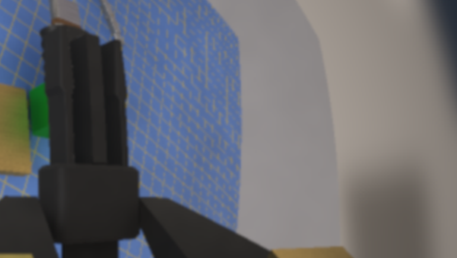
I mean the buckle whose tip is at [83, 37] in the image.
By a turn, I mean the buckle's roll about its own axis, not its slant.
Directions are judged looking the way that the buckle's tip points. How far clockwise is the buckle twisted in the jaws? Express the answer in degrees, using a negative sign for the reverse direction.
22
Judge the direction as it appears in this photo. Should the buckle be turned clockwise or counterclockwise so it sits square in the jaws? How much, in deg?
counterclockwise, 22 degrees
